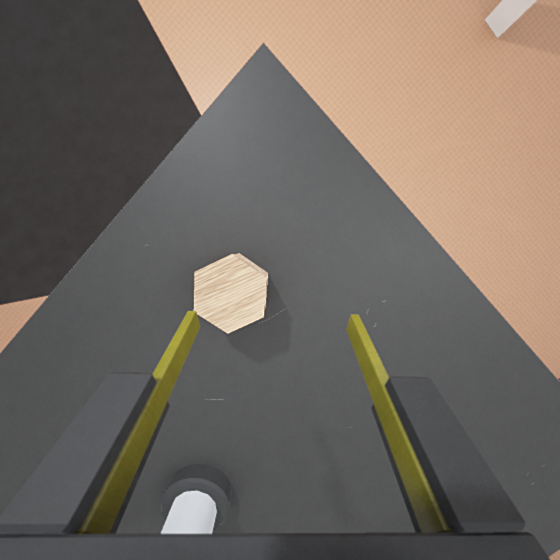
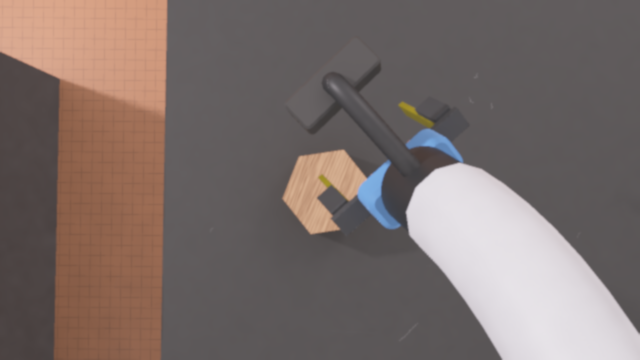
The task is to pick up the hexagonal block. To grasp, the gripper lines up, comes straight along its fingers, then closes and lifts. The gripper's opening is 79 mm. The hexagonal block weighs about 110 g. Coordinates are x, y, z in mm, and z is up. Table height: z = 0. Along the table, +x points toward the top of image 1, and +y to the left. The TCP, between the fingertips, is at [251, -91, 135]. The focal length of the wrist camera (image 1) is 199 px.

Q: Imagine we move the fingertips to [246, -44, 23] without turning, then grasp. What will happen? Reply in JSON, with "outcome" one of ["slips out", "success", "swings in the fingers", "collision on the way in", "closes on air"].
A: {"outcome": "success"}

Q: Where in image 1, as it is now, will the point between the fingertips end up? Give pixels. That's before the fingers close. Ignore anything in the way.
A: [232, 289]

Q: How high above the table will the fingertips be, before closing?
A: 23 mm

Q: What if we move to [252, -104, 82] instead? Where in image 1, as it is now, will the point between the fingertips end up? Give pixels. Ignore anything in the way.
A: [291, 296]

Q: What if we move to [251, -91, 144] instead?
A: [273, 326]

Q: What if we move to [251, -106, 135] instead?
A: [302, 320]

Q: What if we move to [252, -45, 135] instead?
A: [187, 318]

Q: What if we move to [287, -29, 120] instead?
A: [166, 252]

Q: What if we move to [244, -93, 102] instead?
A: [277, 314]

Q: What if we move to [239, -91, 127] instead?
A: [274, 336]
